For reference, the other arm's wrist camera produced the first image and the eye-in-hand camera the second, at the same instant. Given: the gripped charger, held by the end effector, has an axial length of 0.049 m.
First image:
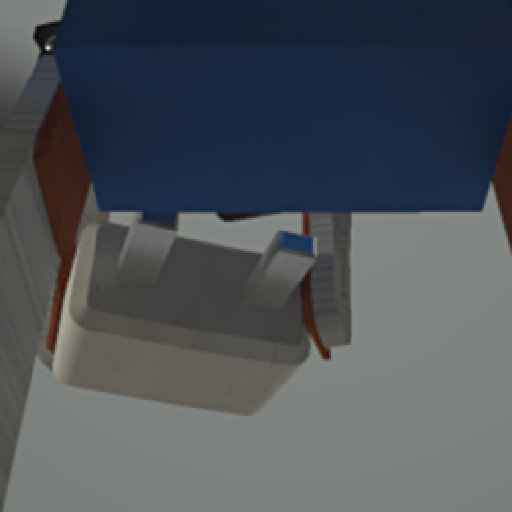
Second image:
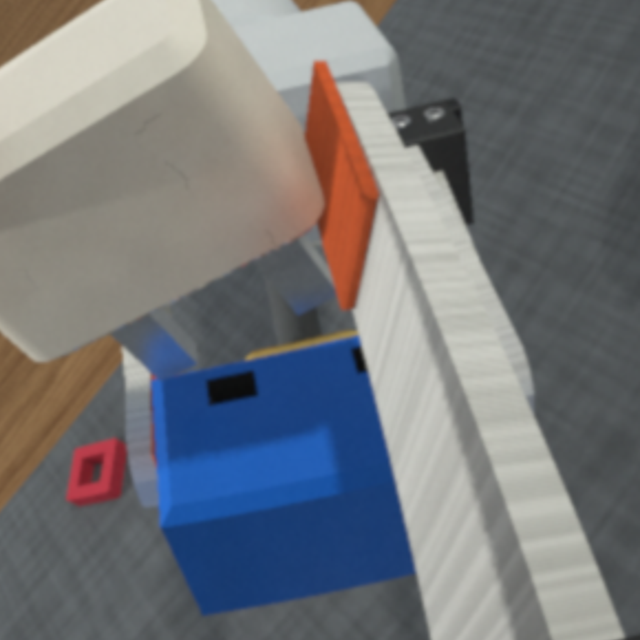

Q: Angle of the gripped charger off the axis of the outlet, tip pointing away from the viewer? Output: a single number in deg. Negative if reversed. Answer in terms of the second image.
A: -1
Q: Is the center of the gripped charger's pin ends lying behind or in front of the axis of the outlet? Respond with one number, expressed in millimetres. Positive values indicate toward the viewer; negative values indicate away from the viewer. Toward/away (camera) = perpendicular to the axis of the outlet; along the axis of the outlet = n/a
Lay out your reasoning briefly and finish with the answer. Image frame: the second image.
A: Tip at [247, 331], outlet at [305, 372]
Gap along the axis ≈ 11.7 mm
Pushed straight in, it lands at [260, 383]
Its miss has a component of 0.7 px toward the viewer
Scale that way ≈ 5.27 px/mm
Offset = 0.7 / 5.27 = 0.1 mm
Answer: 0.1
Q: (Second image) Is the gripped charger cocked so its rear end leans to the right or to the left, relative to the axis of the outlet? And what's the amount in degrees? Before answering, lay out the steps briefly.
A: Tip at [247, 331]
30 mm back along its center line: [122, 193]
If it were straight, that would be at [203, 163]
The difference has a component of 86.6 px to the left
At about 8.47 px/mm, that's 86.6 / 8.47 = 10.2 mm
Its rear end leans asin(10.2 / 30) = 20° that way, so its tip points to the right
Answer: Left, 20°
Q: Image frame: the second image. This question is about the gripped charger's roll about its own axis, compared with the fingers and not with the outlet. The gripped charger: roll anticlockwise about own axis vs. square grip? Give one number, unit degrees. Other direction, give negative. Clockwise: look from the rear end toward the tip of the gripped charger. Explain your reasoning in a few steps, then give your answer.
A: Across its tip, its midline runs from [161, 372] to [338, 286]
Square in the fingers, that would run from [161, 373] to [338, 286]
So it's rolled about 0°
Answer: 0
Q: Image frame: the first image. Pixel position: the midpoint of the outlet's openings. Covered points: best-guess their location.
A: [273, 184]
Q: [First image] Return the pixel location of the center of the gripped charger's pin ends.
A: [230, 229]
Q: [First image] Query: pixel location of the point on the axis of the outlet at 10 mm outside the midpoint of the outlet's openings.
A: [274, 224]
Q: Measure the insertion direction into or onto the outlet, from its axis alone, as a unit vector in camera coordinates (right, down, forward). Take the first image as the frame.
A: [0.00, -0.67, -0.74]
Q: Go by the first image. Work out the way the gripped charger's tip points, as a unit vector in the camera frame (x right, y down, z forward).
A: [0.34, -0.64, -0.69]
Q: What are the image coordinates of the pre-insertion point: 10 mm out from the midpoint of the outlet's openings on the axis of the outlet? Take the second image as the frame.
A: [296, 327]
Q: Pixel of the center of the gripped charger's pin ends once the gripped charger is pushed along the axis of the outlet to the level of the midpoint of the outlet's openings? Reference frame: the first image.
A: [225, 182]
